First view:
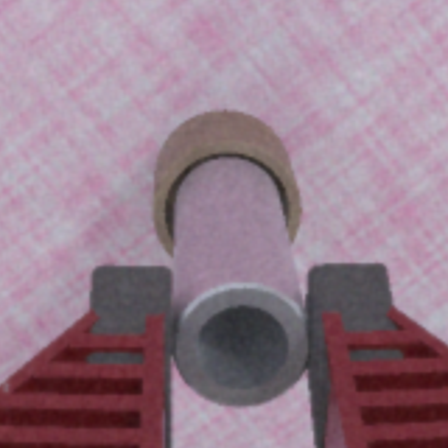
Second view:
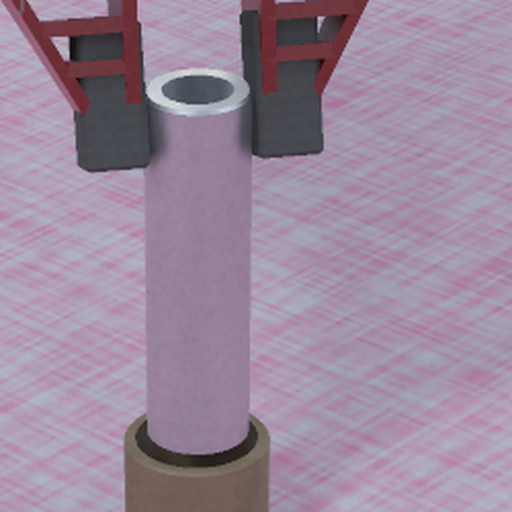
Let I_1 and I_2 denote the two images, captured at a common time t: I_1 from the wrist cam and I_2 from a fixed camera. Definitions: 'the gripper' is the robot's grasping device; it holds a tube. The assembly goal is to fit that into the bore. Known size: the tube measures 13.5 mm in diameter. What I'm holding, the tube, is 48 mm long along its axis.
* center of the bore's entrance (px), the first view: (227, 212)
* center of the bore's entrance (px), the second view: (196, 436)
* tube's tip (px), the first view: (227, 207)
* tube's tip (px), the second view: (198, 428)
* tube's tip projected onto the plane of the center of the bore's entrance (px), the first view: (227, 203)
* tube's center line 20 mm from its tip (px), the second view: (197, 292)
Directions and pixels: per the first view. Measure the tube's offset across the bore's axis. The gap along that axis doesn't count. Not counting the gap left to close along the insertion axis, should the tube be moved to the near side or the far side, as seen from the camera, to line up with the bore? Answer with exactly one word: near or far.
far
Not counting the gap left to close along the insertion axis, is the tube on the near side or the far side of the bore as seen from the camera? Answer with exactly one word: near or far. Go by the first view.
near
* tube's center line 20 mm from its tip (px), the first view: (232, 257)
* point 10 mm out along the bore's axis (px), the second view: (196, 370)
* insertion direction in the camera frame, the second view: [0.03, 0.82, 0.58]
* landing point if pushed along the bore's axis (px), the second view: (198, 440)
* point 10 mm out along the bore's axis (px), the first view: (229, 235)
